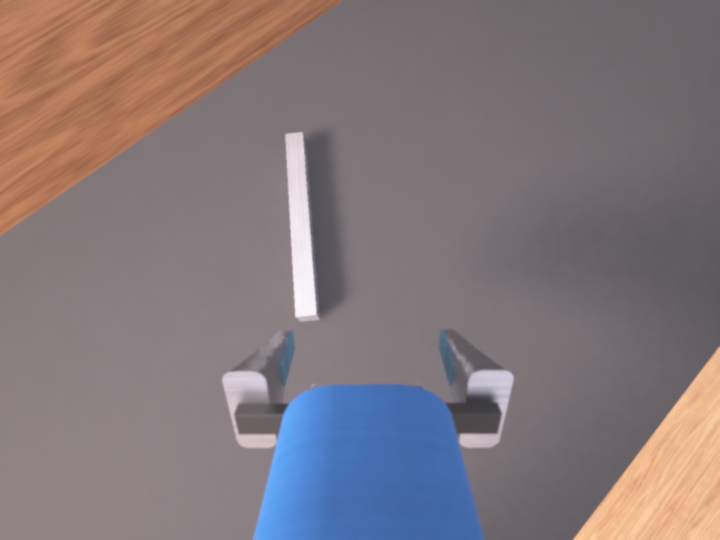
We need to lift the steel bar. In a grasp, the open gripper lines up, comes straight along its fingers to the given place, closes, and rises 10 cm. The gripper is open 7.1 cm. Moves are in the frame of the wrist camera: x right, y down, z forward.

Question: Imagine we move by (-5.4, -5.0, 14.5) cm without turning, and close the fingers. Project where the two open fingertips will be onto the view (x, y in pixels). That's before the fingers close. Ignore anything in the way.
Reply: (262, 251) and (342, 250)

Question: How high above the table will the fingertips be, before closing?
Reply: 0.9 cm

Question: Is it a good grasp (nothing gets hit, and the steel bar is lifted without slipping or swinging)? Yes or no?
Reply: Yes
